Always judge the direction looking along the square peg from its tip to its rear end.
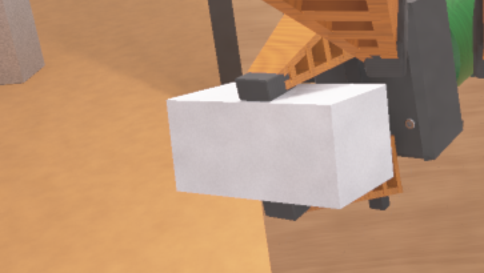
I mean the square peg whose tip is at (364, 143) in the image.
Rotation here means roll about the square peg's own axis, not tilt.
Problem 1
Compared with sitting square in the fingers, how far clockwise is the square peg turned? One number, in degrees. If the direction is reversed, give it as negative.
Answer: 11
